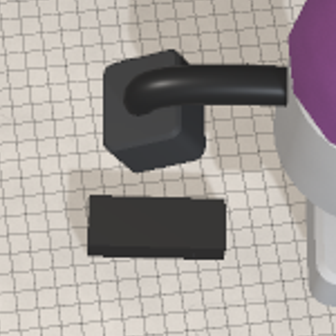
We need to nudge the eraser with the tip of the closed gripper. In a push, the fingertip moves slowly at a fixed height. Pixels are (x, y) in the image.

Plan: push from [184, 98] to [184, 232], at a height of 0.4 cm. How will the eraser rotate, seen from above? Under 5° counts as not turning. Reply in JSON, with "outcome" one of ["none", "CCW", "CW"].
{"outcome": "CW"}
